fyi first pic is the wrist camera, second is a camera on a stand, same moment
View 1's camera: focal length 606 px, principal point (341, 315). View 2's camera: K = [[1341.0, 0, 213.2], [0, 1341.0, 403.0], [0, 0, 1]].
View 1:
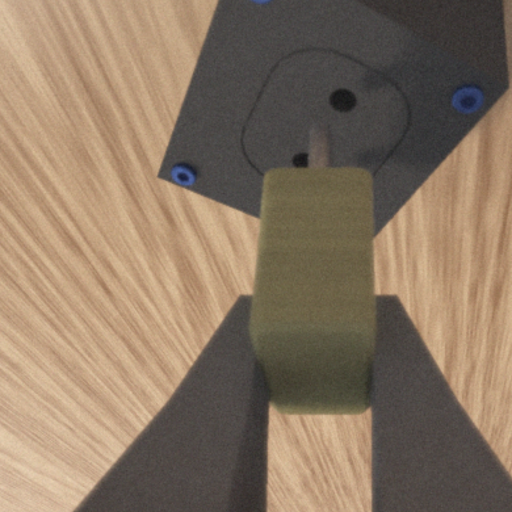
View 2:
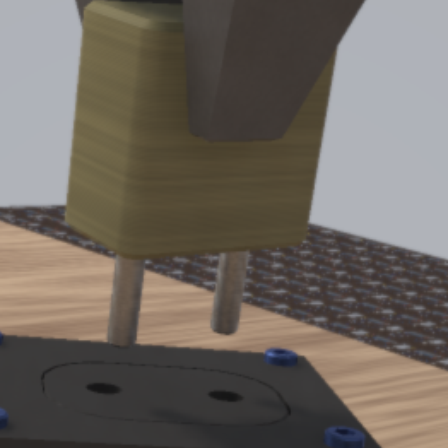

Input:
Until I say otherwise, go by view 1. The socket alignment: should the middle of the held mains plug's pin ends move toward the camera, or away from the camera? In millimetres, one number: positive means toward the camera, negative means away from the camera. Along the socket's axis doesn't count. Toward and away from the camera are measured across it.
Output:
0.3

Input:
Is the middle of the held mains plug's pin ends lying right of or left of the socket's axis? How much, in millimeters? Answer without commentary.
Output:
right, 1.4 mm

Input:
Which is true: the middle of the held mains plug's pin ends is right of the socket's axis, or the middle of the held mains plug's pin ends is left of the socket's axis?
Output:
right

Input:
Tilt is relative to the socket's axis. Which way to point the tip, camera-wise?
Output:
Away from the camera.

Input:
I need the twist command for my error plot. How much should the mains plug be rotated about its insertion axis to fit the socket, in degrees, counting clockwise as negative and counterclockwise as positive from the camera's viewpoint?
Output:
-28°

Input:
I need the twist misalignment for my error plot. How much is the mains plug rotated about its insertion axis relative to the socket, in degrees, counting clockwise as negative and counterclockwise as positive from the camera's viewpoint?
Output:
28°

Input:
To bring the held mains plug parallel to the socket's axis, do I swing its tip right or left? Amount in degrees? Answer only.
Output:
right, 6°

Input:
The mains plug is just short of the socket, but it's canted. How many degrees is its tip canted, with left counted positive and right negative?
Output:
+6°

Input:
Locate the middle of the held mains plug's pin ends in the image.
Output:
(323, 165)

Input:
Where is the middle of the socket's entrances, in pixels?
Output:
(322, 133)

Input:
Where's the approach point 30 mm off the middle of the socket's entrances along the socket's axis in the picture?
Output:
(303, 241)

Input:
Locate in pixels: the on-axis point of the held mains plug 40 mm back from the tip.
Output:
(318, 338)

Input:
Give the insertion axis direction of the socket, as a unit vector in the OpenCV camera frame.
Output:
[0.10, -0.83, 0.55]

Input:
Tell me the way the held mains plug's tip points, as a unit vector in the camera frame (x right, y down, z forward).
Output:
[0.01, -0.86, 0.51]

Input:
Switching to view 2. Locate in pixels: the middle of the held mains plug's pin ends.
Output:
(173, 337)

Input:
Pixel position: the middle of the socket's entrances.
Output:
(165, 392)

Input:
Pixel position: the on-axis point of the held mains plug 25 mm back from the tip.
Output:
(194, 175)

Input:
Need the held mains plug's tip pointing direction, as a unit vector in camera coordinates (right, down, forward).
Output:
[-0.13, 0.91, 0.38]

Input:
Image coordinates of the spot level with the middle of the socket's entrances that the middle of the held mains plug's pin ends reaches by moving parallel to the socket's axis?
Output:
(167, 395)

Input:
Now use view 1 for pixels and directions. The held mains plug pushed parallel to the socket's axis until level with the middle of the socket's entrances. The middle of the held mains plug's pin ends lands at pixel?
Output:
(328, 135)

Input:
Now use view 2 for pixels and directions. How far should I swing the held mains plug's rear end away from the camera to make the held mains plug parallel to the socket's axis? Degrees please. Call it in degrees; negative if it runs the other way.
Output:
6

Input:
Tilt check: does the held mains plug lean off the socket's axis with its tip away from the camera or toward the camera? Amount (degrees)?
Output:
away, 6°
